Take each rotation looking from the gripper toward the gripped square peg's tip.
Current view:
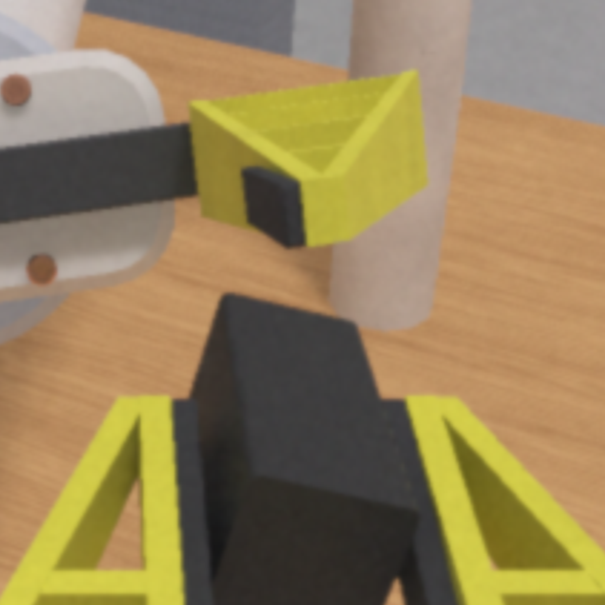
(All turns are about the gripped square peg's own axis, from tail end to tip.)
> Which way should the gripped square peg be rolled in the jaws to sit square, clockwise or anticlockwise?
anticlockwise

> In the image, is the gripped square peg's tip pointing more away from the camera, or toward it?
away
